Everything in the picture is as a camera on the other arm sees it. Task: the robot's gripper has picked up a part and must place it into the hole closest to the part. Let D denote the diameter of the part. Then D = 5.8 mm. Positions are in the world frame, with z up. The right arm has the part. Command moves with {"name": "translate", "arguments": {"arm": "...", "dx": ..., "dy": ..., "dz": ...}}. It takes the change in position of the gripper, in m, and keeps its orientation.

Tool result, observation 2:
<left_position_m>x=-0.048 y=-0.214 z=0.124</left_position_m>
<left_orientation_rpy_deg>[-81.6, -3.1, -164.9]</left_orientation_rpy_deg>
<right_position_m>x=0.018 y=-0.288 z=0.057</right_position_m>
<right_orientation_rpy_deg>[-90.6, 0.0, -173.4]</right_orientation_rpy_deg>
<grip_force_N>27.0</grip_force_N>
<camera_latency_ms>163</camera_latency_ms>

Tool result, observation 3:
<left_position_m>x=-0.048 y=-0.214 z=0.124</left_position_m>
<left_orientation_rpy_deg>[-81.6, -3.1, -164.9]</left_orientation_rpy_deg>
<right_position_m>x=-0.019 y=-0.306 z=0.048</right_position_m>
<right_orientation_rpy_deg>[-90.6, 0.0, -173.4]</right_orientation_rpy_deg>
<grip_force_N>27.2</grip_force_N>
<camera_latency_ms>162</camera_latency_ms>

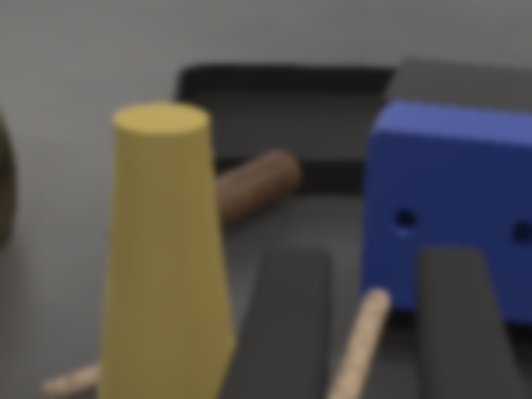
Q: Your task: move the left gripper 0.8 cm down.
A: {"name": "translate", "arguments": {"arm": "left", "dx": 0.000, "dy": 0.000, "dz": -0.008}}
